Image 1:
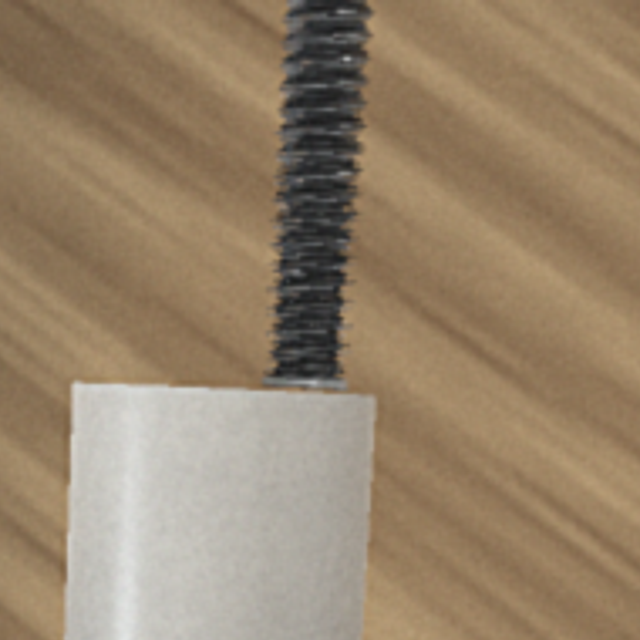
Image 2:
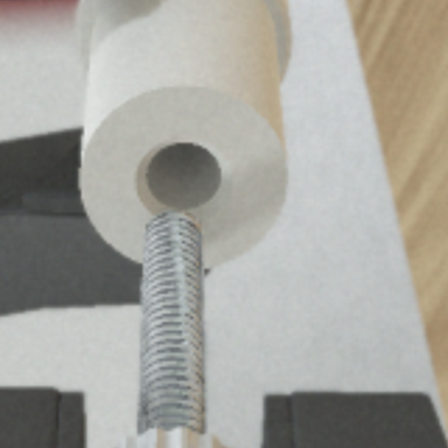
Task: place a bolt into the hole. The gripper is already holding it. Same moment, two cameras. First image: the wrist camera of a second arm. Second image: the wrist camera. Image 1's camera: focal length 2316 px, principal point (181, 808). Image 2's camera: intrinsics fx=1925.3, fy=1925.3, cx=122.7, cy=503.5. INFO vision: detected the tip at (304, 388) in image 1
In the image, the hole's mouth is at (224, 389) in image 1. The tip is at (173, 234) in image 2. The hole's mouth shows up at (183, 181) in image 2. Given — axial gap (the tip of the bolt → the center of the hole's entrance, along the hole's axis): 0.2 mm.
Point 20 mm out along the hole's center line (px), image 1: (241, 11)
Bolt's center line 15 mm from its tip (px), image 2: (172, 336)
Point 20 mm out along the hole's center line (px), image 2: (184, 315)
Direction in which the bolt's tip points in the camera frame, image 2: [0.02, -0.62, 0.78]
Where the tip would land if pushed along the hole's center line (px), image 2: (173, 232)
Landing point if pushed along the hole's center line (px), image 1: (304, 392)

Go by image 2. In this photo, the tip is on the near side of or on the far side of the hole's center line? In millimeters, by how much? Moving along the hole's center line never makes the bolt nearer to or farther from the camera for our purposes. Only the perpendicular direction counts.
4.7 mm to the far side

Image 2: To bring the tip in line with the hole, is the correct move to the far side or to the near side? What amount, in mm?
4.7 mm to the near side

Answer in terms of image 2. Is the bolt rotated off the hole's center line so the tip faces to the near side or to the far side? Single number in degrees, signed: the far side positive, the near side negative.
-1

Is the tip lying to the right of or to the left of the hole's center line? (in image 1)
Right

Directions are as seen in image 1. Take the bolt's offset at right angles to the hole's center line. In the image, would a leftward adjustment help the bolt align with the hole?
Yes
